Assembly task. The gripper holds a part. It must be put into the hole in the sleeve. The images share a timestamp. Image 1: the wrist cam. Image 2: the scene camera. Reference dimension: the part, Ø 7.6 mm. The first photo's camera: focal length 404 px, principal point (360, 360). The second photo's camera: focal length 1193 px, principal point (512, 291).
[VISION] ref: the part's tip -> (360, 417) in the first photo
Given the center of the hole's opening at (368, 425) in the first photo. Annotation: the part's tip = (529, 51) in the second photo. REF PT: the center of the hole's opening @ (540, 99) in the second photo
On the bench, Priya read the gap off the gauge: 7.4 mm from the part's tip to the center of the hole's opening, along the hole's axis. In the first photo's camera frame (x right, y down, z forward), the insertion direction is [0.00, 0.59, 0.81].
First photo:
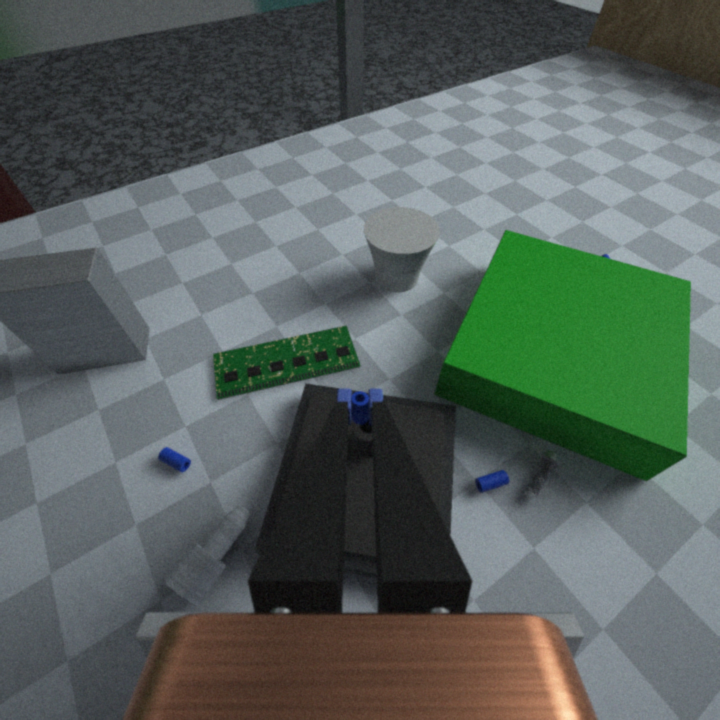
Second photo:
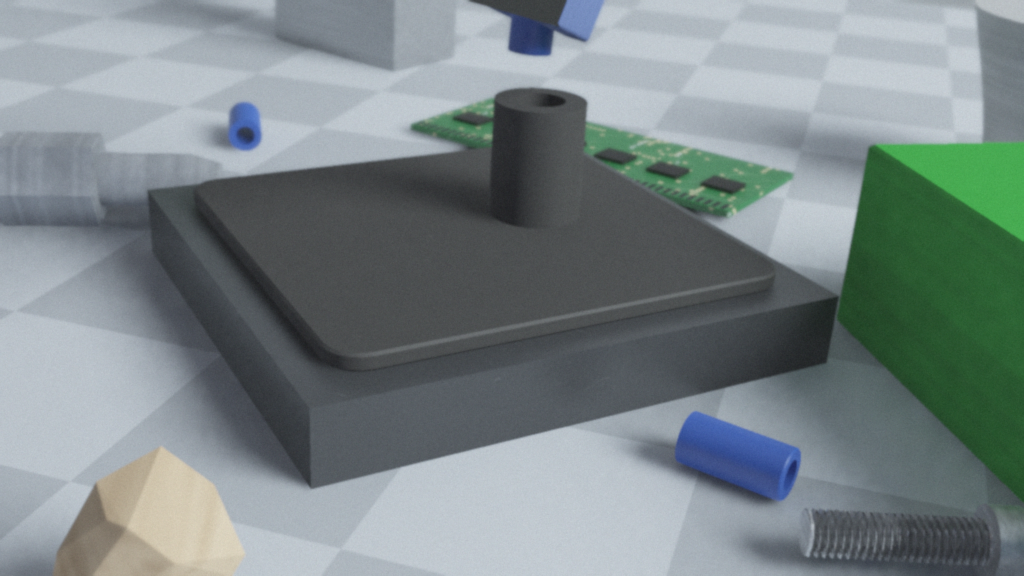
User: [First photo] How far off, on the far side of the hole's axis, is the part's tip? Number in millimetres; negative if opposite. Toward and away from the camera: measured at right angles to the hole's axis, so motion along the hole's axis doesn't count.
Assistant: 0.0

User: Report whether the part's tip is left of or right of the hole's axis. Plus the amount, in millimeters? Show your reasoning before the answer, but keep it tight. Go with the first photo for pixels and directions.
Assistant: Tip at (360, 417), hole at (368, 425)
Gap along the axis ≈ 7.4 mm
Pushed straight in, it lands at (360, 424)
Its miss has a component of 8.4 px left
Scale that way ≈ 2.13 px/mm
Offset = 8.4 / 2.13 = 3.9 mm
=> left, 3.9 mm

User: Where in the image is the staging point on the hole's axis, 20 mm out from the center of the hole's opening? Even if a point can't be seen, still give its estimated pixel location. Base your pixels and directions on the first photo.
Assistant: (369, 403)

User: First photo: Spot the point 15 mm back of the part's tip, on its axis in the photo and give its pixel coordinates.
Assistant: (359, 398)

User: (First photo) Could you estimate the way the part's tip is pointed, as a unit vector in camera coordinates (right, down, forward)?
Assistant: [0.00, 0.65, 0.76]

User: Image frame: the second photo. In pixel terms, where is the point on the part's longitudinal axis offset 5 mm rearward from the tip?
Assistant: (533, 22)

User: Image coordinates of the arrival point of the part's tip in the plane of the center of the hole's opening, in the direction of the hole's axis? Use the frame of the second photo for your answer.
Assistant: (526, 94)

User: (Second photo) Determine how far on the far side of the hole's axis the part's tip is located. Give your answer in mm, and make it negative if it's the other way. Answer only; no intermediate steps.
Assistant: 3.1

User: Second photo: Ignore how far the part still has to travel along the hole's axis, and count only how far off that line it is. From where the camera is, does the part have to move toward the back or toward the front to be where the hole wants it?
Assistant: front
